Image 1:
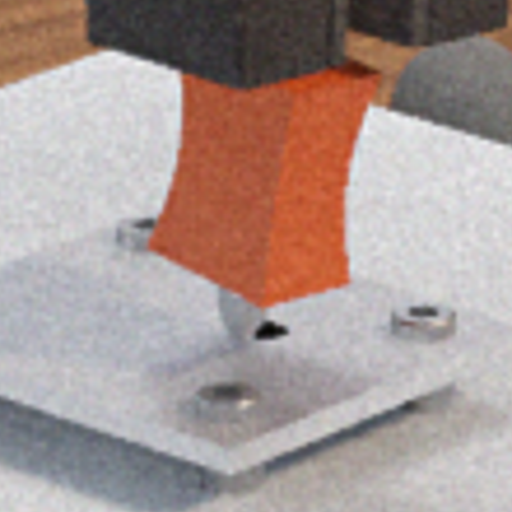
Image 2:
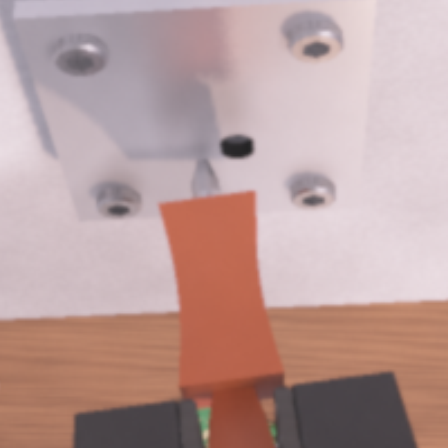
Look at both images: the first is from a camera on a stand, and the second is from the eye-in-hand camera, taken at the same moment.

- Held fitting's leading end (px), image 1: (237, 337)
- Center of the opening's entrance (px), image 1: (258, 328)
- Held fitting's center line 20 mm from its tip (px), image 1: (272, 104)
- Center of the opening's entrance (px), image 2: (237, 147)
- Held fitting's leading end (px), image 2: (202, 162)
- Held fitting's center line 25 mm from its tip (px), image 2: (234, 400)
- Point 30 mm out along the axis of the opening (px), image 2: (251, 430)
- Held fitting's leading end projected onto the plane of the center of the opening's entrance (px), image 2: (202, 155)
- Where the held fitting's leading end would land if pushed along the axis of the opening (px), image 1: (238, 347)

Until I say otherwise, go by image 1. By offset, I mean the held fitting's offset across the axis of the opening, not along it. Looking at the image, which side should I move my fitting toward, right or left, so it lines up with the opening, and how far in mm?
Right, 2 mm

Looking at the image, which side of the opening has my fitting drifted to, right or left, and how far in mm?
Left, 2 mm

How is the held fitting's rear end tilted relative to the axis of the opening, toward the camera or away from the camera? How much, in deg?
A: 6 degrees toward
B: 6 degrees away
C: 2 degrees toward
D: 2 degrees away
C

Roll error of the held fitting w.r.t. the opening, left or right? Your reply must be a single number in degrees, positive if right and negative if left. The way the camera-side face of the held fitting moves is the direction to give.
0

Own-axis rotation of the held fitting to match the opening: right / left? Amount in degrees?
0 degrees

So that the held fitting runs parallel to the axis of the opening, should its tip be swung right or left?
Right

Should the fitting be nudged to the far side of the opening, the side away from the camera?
Yes

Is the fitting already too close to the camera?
Yes
